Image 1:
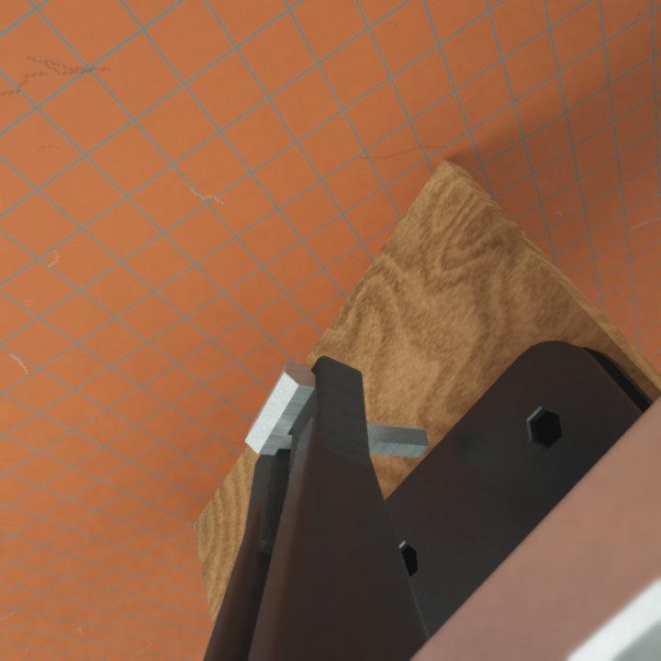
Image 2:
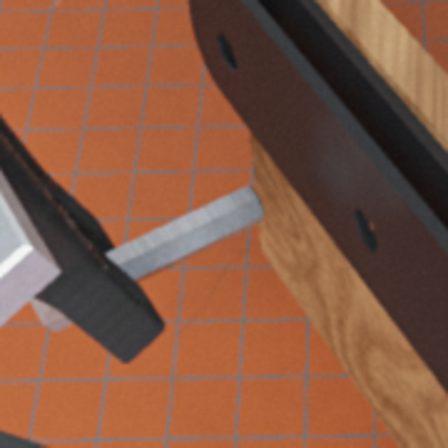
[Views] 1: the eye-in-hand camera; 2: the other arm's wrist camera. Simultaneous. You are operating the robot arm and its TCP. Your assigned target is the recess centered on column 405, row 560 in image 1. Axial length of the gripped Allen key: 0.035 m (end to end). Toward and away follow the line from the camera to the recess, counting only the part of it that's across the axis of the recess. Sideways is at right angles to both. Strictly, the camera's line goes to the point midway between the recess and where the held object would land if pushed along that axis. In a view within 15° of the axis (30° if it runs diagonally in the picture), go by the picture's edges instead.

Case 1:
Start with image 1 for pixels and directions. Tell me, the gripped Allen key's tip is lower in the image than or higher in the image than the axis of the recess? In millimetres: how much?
21.7 mm higher
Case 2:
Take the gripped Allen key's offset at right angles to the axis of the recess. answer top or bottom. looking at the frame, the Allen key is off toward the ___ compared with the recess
top
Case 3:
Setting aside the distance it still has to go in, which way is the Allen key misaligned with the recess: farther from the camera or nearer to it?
Nearer
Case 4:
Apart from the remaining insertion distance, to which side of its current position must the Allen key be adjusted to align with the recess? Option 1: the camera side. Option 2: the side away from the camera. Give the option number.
2
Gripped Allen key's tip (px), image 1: (419, 441)
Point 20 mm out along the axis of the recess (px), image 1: (322, 565)
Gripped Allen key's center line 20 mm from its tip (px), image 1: (332, 434)
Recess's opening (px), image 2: (365, 231)
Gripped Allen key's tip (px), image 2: (257, 203)
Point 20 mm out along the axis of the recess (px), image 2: (235, 297)
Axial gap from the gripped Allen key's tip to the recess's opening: 6.1 mm
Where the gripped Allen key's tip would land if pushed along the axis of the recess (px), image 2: (292, 185)
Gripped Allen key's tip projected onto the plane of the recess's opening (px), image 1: (442, 443)
